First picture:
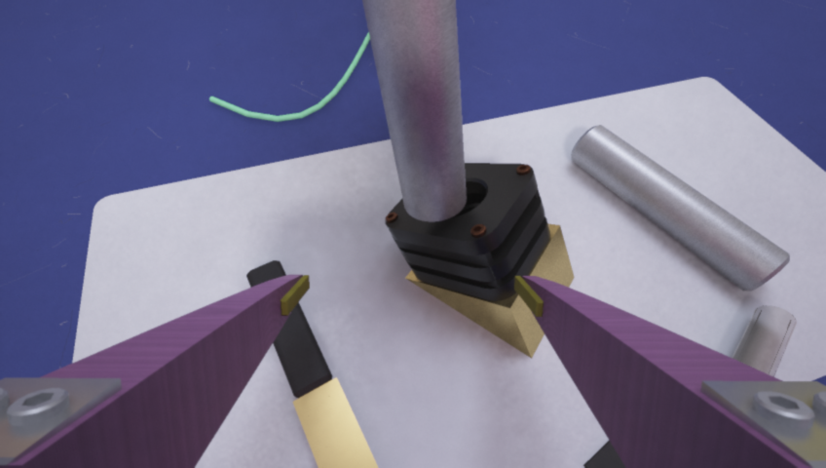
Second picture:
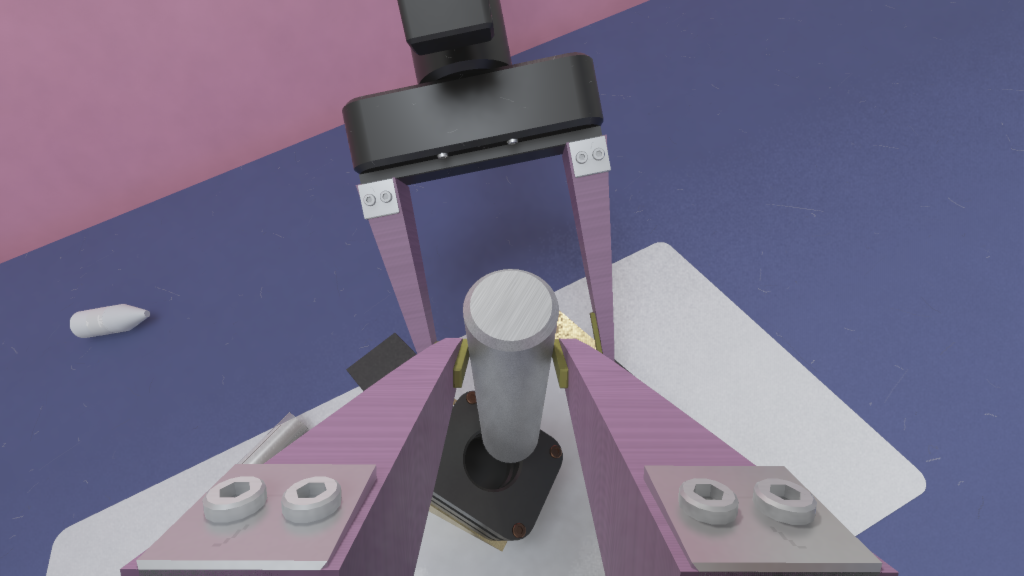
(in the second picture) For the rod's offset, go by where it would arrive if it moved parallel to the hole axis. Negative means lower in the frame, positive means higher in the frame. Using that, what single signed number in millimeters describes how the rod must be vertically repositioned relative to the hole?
-9.8 mm
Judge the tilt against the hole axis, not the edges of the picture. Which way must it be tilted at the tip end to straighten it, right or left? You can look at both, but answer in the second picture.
left
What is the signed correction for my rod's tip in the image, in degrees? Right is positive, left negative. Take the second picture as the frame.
-16°
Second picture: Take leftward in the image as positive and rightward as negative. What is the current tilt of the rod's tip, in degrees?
-16°
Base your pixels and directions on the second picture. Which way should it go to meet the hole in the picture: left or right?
Left
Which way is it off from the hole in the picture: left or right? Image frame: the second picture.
Right
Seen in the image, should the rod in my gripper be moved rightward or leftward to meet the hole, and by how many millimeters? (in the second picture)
Leftward, 6.3 mm
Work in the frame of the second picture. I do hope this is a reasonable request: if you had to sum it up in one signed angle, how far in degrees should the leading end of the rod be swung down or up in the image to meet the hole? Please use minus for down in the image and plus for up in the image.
+6°
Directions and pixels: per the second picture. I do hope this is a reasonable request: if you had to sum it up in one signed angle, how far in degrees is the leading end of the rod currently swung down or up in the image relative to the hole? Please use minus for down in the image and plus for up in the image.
-6°
